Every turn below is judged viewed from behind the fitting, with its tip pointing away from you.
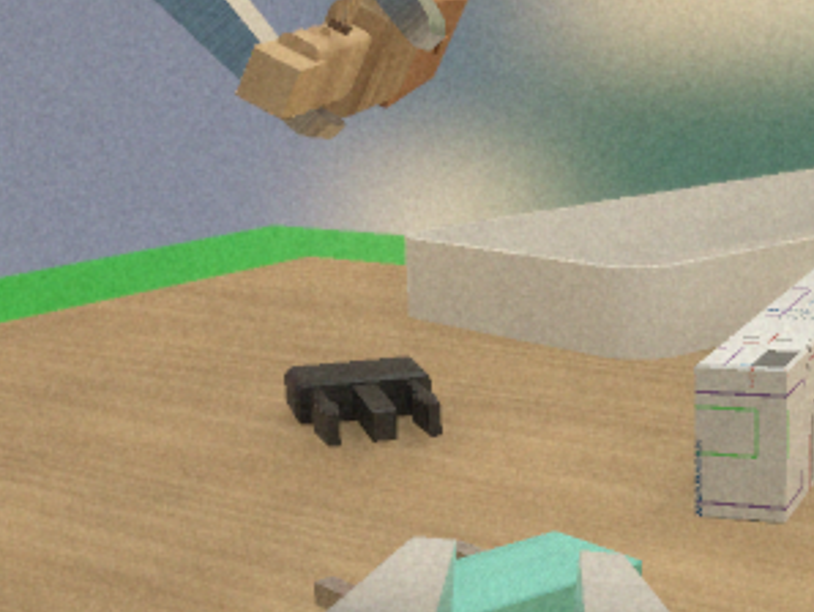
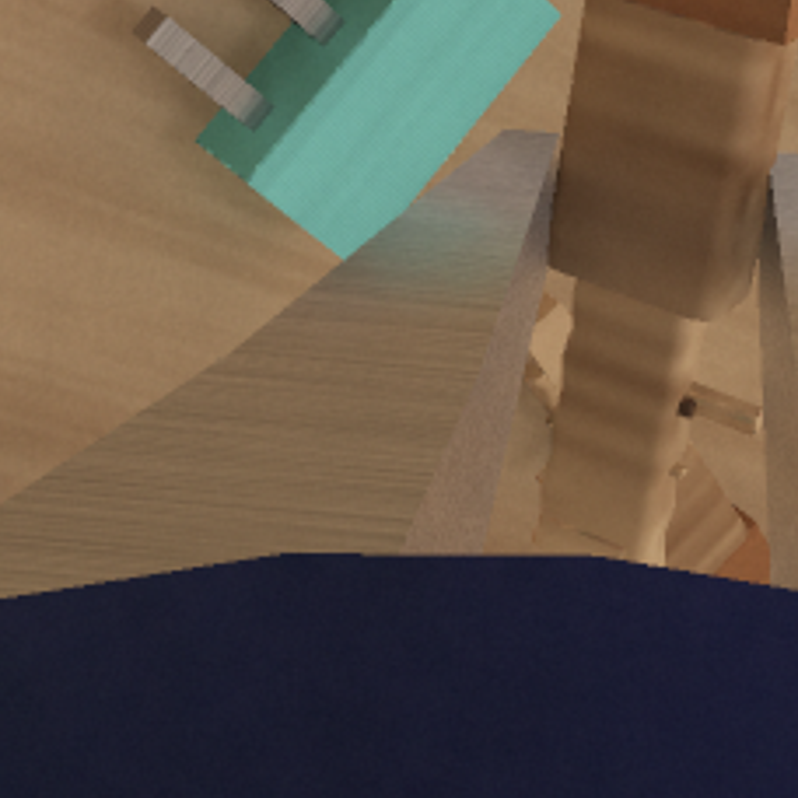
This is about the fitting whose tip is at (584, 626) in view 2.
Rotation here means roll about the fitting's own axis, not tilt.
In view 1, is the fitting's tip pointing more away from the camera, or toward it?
Toward
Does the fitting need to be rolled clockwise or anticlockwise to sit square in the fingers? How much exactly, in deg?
24° anticlockwise
